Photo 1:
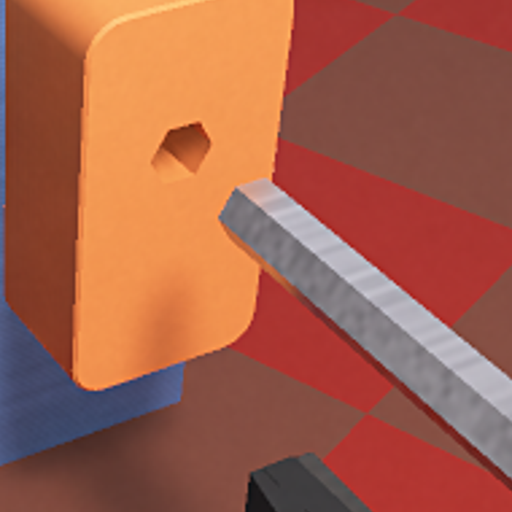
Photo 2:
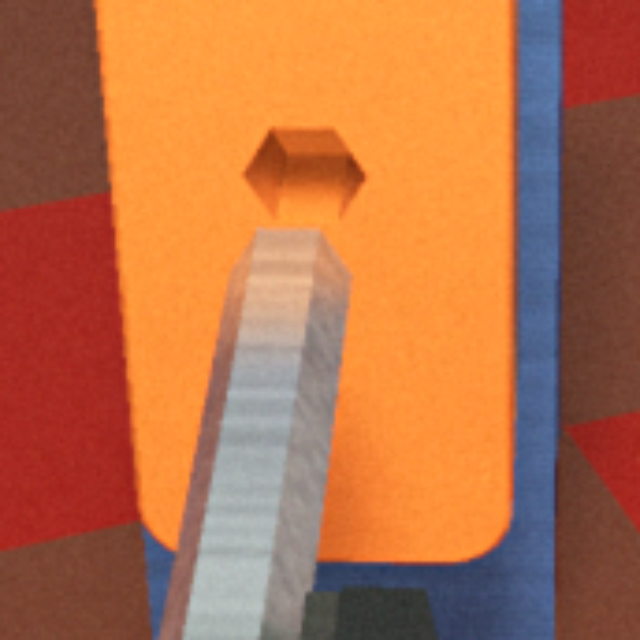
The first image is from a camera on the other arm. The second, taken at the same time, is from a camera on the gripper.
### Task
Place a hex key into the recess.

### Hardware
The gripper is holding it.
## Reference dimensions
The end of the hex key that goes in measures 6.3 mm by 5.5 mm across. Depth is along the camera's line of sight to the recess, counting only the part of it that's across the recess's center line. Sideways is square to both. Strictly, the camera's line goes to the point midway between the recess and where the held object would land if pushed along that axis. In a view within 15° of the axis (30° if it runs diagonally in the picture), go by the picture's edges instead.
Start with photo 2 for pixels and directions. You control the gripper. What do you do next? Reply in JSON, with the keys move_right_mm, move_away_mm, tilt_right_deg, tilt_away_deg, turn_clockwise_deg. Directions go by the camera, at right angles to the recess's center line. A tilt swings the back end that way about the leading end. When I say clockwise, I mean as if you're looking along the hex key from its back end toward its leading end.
{"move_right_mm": -0.1, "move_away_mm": 0.1, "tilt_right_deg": 0, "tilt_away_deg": 0, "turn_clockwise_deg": 0}
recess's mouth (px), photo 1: (181, 153)
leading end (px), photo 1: (245, 206)
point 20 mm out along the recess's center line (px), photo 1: (312, 267)
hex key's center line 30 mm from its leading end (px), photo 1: (478, 406)
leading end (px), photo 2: (291, 270)
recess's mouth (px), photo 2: (304, 175)
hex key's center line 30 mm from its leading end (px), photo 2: (233, 631)
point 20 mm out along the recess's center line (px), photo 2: (270, 379)
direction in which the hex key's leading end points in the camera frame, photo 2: [0.00, -0.56, 0.83]
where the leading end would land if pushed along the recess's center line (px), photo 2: (307, 174)
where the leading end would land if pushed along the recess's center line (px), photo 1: (183, 152)
